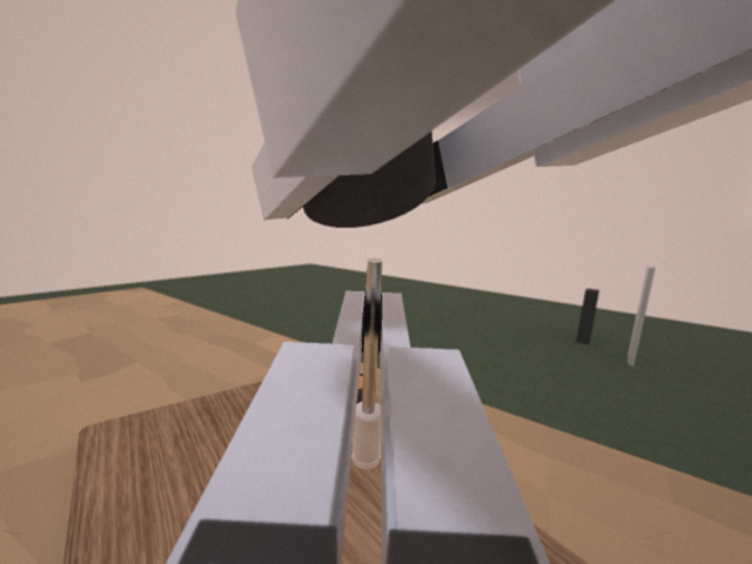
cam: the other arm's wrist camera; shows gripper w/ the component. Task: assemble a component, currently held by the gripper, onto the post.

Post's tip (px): (374, 260)
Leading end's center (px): (368, 192)
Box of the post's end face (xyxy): [367, 258, 382, 262]
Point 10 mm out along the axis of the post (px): (376, 232)
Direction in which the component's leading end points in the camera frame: [0.20, 0.74, 0.65]
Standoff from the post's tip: 23 mm
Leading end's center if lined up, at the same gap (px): (377, 193)
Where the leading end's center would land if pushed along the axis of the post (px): (366, 259)
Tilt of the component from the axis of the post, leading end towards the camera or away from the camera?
Away
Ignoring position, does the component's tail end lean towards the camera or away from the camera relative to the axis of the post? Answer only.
Towards
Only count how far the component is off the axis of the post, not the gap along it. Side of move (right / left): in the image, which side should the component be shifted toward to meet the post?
Right
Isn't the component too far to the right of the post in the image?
No
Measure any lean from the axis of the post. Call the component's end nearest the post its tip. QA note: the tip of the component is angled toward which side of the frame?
Right
